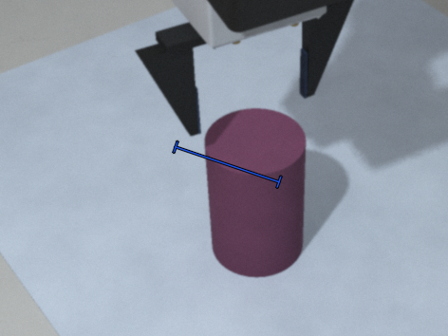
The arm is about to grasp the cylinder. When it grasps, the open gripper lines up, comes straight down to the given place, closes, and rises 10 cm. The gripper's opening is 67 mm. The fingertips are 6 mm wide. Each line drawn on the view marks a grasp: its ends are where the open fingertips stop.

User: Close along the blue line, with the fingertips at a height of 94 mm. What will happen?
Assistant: The fingers miss it, and close on air.
